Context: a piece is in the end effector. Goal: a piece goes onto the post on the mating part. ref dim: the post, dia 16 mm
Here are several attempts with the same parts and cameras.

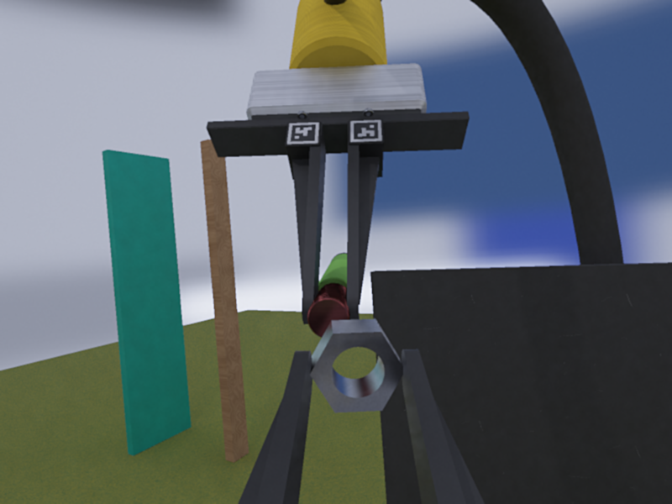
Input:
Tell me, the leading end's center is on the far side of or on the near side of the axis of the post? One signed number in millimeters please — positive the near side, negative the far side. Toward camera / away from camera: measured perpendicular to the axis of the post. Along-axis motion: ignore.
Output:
-8
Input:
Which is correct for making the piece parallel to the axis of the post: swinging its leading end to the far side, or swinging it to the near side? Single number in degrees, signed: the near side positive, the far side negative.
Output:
-0.9
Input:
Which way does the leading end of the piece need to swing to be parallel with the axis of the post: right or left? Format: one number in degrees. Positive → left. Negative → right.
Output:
-6.2
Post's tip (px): (328, 318)
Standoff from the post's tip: 11 mm

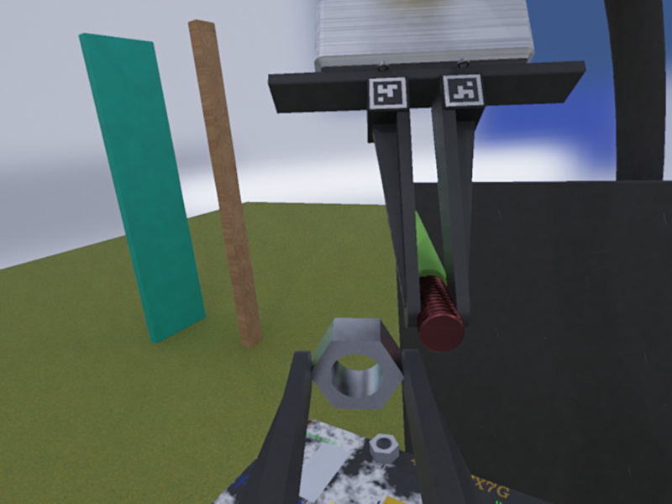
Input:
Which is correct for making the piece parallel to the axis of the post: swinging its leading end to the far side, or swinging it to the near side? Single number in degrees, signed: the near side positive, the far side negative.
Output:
-0.1
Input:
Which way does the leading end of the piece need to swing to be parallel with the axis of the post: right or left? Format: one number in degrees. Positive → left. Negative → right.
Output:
2.0
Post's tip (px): (442, 333)
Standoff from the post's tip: 5 mm

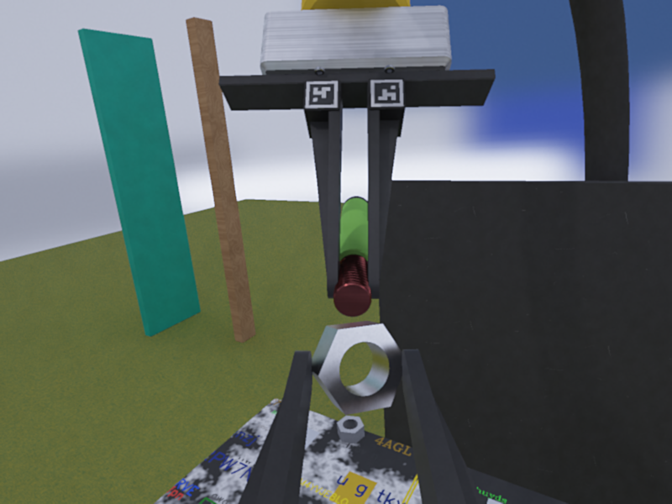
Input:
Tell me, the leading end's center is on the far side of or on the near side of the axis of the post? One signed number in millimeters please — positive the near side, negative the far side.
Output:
-6
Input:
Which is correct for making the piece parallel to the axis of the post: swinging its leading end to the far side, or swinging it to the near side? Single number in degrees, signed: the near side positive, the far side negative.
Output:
26.8
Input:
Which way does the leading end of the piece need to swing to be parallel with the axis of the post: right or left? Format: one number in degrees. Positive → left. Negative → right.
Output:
-19.5
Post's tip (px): (352, 300)
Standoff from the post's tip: 32 mm

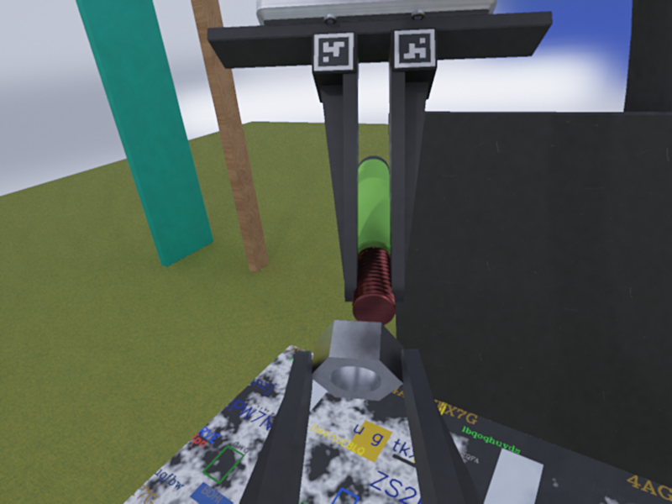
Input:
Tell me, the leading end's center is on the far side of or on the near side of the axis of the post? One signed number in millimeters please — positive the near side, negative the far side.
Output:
-4
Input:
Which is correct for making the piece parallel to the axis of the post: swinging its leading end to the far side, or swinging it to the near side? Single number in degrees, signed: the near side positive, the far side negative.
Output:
-13.4
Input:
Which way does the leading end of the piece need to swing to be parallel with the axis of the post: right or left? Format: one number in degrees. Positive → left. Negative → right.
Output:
3.1
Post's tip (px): (373, 311)
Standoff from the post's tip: 12 mm

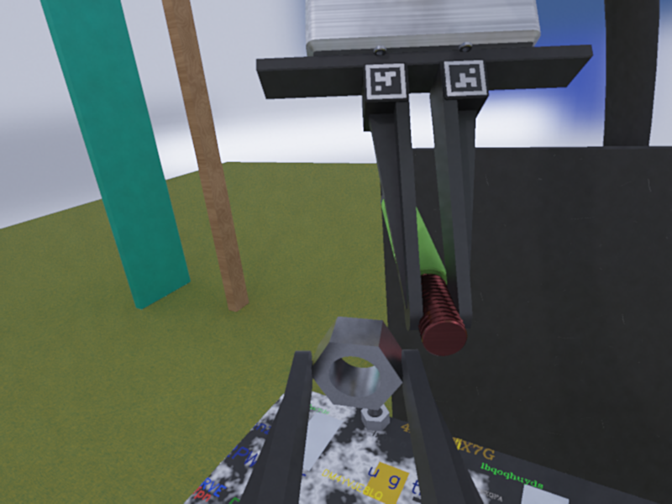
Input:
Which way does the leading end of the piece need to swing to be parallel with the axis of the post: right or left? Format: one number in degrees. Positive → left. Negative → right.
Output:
10.5
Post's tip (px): (445, 339)
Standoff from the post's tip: 3 mm

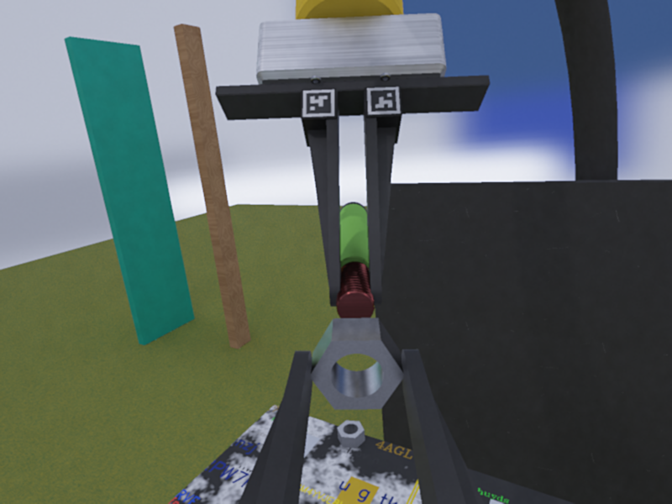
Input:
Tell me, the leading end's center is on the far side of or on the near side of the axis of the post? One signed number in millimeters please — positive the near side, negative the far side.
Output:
0
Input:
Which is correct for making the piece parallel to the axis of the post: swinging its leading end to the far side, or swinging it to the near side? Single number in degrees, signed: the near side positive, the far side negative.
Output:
0.0
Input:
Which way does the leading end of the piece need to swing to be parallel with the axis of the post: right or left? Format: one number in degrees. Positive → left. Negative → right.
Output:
0.0
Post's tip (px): (355, 308)
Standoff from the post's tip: 30 mm

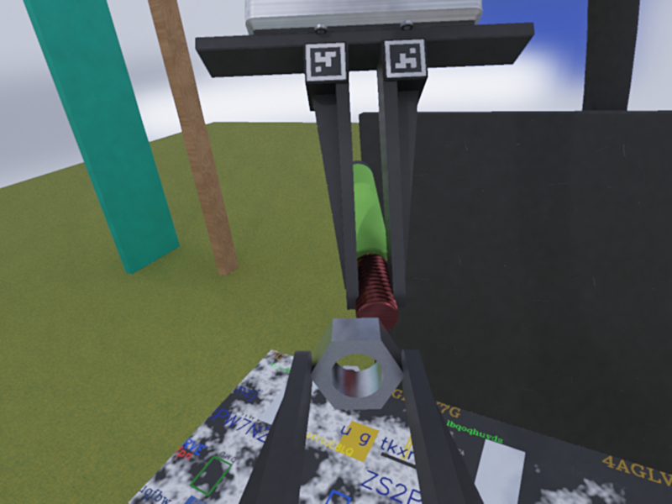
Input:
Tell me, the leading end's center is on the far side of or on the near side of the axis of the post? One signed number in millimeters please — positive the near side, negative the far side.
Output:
-2
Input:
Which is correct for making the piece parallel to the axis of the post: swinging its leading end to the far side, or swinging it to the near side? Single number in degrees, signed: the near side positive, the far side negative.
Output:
11.3
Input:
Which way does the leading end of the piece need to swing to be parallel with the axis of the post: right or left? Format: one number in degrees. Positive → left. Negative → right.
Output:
1.2
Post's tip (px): (377, 318)
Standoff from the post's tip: 13 mm

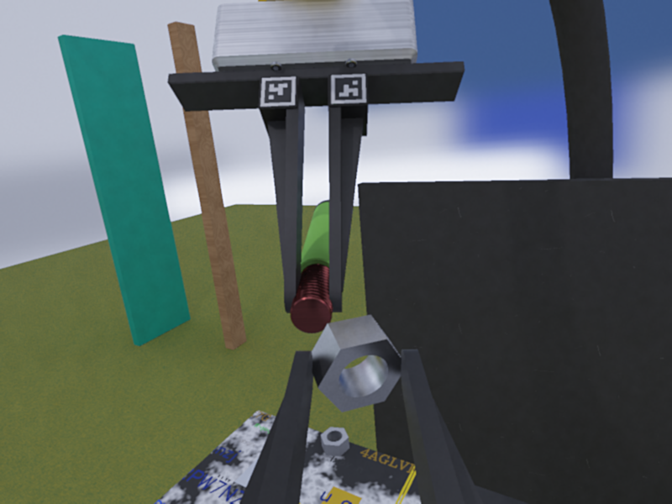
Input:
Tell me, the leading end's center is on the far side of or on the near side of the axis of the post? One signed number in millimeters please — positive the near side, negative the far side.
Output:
-3
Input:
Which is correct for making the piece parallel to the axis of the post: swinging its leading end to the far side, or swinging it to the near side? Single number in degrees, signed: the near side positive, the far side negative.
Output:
-4.0
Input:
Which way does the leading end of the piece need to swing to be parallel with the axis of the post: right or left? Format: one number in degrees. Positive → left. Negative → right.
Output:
-19.6
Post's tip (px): (310, 316)
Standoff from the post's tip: 14 mm
